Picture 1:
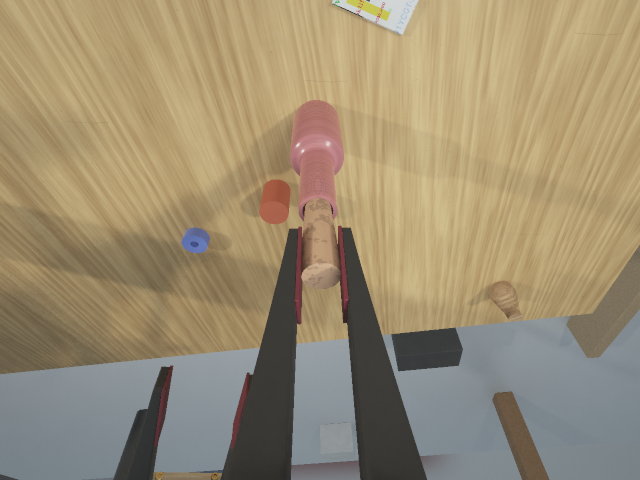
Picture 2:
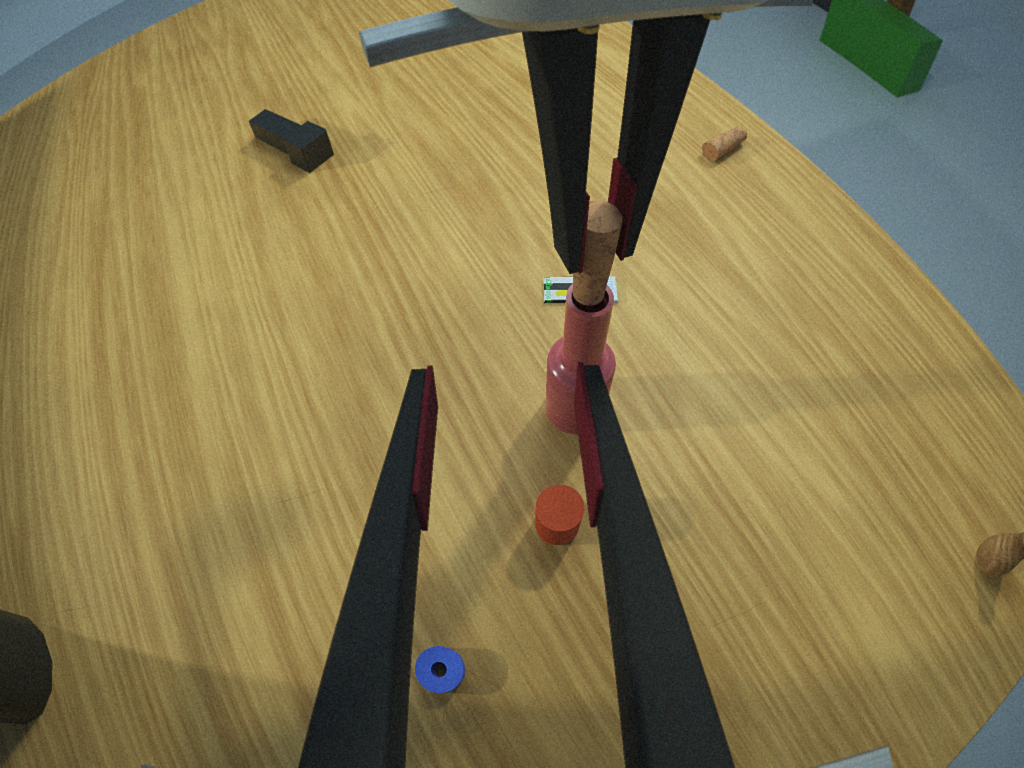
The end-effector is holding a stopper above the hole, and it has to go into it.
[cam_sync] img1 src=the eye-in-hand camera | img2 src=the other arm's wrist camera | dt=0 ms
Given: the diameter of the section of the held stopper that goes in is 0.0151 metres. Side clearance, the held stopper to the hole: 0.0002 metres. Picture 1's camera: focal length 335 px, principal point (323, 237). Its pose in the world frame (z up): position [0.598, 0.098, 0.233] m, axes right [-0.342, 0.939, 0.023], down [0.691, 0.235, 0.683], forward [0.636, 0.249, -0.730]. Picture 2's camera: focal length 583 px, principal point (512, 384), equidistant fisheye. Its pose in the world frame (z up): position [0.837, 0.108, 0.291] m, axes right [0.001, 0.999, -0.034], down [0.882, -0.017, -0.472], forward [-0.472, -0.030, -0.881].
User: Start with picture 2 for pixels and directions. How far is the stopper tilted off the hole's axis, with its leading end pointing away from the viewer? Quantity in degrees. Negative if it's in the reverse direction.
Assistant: -0.6
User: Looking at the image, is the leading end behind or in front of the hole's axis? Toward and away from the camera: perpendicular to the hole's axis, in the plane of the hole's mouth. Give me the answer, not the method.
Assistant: behind
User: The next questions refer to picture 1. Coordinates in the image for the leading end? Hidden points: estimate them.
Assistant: (317, 208)
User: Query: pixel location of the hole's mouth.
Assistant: (317, 211)
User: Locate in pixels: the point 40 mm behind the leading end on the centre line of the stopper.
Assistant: (321, 268)
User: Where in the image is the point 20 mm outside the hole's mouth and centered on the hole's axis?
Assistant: (318, 238)
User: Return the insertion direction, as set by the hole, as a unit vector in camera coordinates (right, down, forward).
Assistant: [-0.02, -0.68, 0.73]
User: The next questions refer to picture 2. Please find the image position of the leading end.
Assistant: (588, 292)
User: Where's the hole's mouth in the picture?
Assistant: (590, 297)
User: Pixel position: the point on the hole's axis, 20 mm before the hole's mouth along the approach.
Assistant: (594, 265)
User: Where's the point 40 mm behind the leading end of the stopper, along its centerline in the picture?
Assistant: (598, 224)
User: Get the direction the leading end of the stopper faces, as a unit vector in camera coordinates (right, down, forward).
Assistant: [0.01, 0.48, 0.88]
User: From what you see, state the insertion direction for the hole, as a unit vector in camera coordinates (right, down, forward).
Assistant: [0.03, 0.47, 0.88]
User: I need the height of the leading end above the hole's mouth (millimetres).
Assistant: 0.3 mm
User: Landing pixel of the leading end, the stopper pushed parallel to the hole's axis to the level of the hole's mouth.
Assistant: (588, 293)
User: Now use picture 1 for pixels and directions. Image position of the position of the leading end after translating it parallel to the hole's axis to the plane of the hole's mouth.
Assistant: (317, 207)
